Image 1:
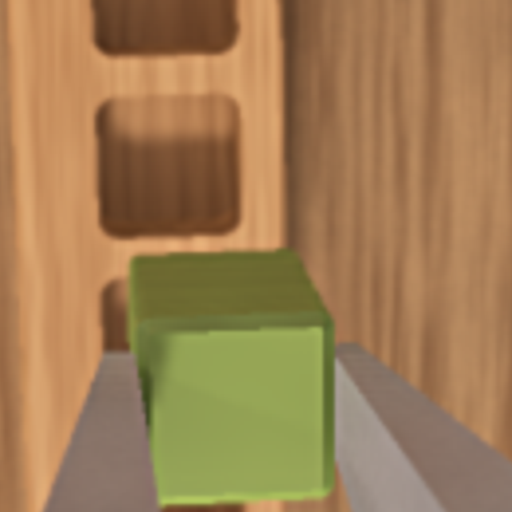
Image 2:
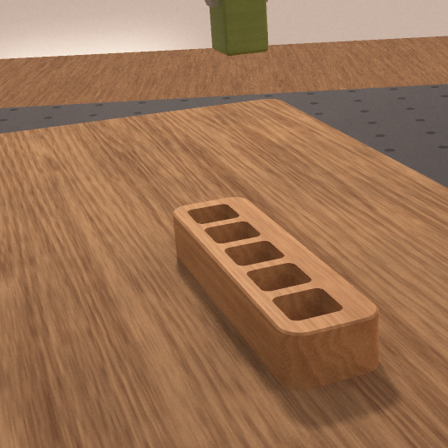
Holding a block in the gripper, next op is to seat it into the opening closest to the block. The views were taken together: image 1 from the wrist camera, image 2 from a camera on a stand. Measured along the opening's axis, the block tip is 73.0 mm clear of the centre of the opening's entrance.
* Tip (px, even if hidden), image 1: [214, 332]
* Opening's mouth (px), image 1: [169, 166]
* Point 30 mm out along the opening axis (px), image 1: [183, 216]
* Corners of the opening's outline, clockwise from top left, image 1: [94, 97], [240, 92], [243, 235], [98, 240]
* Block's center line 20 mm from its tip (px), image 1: [234, 400]
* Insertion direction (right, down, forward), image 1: [0.00, -0.16, 0.99]
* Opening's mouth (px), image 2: [253, 252]
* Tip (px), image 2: [240, 50]
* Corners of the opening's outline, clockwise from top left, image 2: [222, 249], [267, 239], [286, 256], [239, 267]
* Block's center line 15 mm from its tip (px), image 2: [237, 4]
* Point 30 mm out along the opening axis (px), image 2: [249, 174]
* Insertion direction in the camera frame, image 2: [0.04, 0.93, 0.37]
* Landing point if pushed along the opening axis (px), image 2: [252, 251]
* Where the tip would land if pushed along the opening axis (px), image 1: [170, 177]
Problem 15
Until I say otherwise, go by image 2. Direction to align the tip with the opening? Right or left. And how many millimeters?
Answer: Right, 0.6 mm
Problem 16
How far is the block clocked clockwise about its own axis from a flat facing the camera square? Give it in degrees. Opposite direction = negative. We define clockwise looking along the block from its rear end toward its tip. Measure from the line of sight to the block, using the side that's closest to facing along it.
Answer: -20
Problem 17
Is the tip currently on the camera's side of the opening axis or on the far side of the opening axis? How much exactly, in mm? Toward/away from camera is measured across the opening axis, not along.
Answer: Far side, 1.2 mm
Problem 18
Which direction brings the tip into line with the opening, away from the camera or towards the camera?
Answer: Towards
